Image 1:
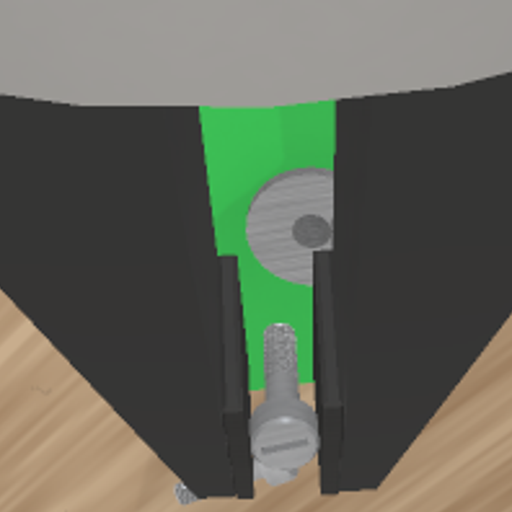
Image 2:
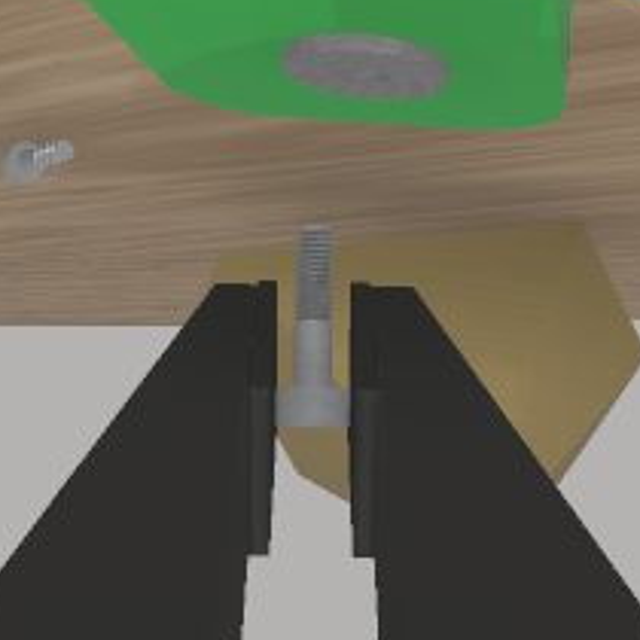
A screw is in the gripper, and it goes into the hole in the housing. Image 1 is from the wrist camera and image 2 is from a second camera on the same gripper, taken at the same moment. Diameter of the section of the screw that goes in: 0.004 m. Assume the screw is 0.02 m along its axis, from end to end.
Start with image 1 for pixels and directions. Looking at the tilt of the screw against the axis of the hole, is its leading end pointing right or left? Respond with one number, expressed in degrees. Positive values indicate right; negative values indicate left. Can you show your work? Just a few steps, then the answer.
Leading end at [279, 335]
20 mm back along its center line: [284, 445]
If it were straight, that would be at [267, 445]
The difference has a component of 17.4 px right
At about 9.22 px/mm, that's 17.4 / 9.22 = 1.9 mm
Its back end leans asin(1.9 / 20) = 5° that way, so its leading end points left
Final answer: -5
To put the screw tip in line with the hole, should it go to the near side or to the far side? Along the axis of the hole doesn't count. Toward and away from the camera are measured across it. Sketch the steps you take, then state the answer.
Image 1: leading end at [279, 335], hole at [311, 231]
Image 2: leading end at [315, 229], hole at [364, 76]
Let g be the gap along the axis, d the offset away from image 1's camera, and s the offset to the right in image 1
s ≈ -2.8 mm
In image 1 it looks 12.7 mm out along the axis: 0.54 g + 0.84 d + 0.01 s = 12.7
In image 2 it looks 16.1 mm out along the axis: 0.96 g + 0.27 d + 0.03 s = 16.1
Solving: g = 15.4 mm, d = 5.3 mm
Final answer: near side
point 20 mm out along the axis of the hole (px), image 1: [303, 325]
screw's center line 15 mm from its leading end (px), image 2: [313, 375]
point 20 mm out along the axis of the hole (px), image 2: [343, 270]
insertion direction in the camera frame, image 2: [0.10, -0.98, 0.17]
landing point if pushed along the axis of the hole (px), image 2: [331, 85]
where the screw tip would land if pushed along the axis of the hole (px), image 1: [286, 263]
